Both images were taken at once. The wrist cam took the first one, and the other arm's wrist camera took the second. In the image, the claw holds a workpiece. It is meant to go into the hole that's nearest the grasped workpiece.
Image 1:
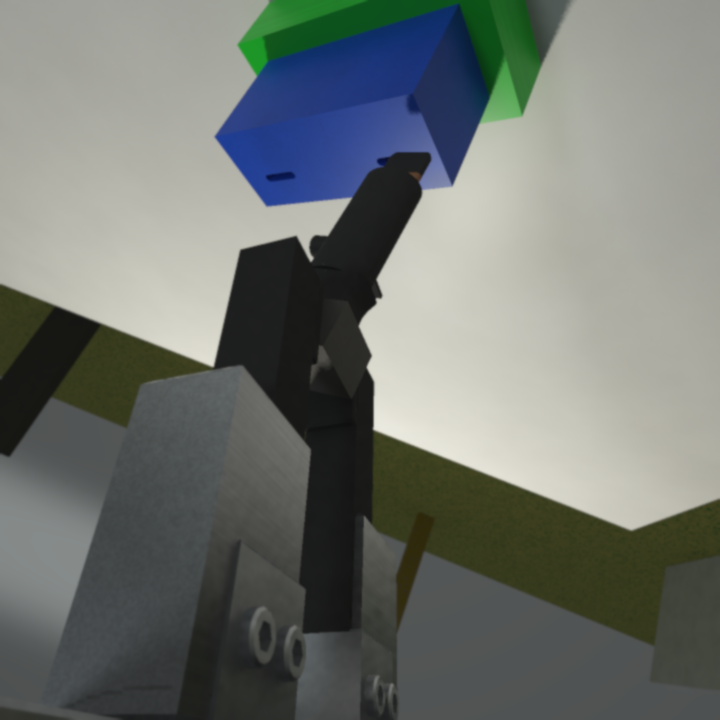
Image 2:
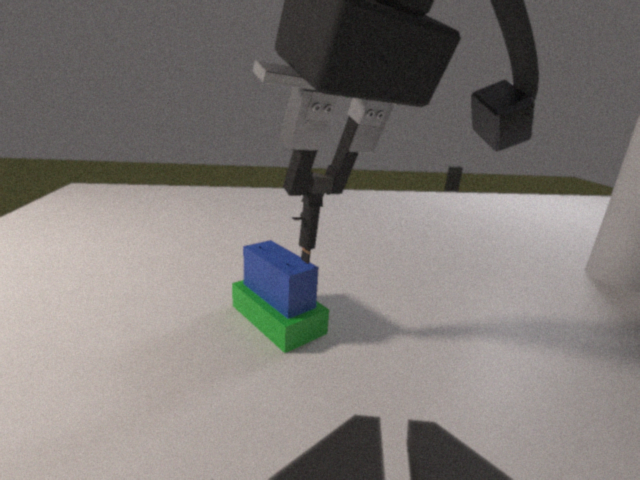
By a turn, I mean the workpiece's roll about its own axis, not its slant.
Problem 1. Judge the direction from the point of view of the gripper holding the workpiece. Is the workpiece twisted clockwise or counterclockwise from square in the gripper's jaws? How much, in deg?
1° clockwise
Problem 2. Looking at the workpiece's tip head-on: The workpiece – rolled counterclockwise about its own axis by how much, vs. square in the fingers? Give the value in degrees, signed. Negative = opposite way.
1
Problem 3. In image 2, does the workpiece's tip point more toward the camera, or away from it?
away
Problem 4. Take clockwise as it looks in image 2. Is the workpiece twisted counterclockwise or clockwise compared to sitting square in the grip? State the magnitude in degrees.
1° clockwise
